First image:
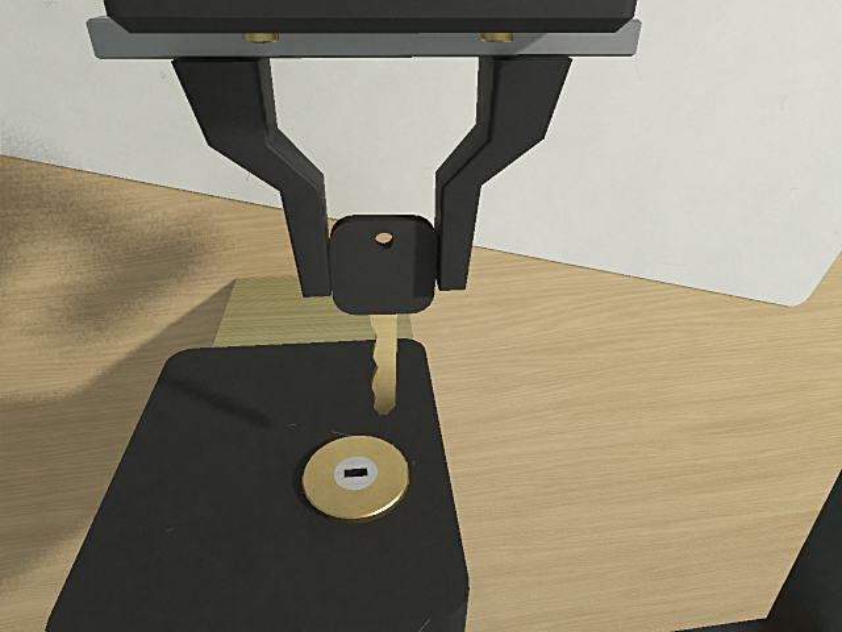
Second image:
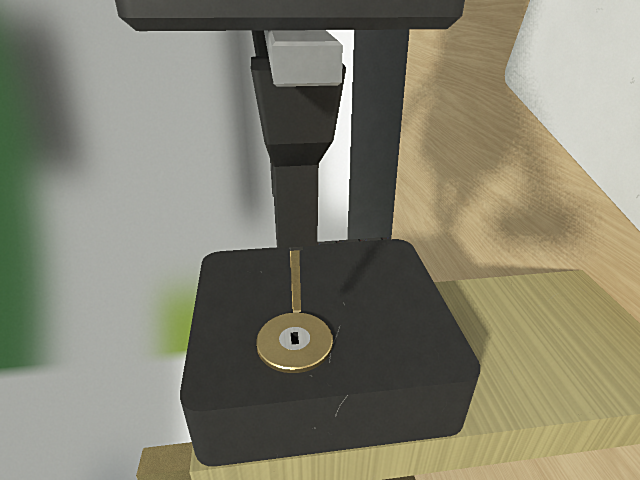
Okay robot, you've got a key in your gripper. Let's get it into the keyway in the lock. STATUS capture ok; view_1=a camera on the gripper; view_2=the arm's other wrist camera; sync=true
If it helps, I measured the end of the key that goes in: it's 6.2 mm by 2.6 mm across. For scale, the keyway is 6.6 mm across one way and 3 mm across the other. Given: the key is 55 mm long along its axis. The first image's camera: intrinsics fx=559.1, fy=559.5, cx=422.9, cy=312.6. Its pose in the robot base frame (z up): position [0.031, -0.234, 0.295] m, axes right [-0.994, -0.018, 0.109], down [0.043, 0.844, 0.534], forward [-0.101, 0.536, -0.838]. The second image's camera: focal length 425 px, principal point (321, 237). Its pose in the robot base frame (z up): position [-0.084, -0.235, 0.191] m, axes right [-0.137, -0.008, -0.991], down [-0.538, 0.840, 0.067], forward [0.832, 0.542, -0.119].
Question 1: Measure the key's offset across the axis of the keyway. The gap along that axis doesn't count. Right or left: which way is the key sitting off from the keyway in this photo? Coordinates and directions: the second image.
right
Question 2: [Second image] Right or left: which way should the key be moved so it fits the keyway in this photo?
left
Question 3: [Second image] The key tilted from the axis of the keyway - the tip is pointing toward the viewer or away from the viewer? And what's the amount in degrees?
1 degree away
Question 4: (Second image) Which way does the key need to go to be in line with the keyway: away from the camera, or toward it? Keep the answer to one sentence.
It needs to go away from the camera.
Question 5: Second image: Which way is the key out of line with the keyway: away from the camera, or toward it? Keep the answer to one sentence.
It is out of line toward the camera.
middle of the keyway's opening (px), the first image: (355, 472)
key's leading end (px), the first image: (383, 411)
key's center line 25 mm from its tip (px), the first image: (383, 333)
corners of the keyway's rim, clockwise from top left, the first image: (344, 469), (367, 468), (367, 476), (344, 477)
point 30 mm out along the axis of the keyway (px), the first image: (350, 391)
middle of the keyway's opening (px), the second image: (294, 338)
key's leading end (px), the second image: (296, 310)
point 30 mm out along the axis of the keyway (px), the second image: (292, 277)
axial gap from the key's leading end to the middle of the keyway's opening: 22 mm
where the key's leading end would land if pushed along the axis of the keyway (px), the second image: (298, 353)
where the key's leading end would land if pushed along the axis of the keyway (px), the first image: (384, 469)
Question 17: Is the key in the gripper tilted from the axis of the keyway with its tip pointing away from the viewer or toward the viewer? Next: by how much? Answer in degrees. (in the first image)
0 degrees
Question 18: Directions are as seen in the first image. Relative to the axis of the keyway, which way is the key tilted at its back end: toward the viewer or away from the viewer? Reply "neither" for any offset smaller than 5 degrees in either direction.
neither
